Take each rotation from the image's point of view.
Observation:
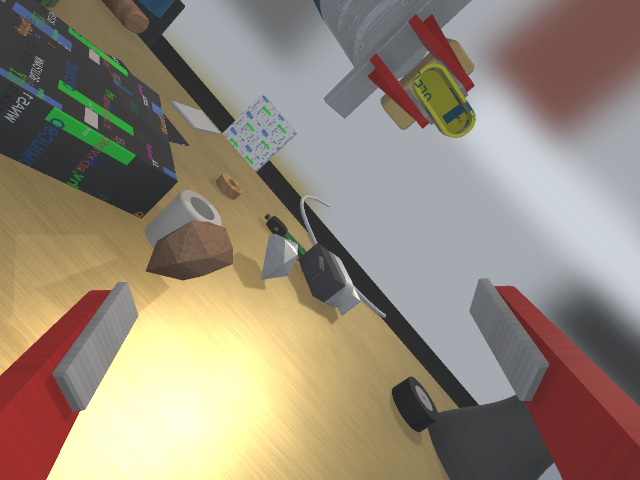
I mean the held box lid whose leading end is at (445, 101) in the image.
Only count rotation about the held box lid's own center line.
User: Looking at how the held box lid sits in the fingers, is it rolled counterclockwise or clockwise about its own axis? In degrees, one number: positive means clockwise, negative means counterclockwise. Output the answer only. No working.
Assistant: 3.6
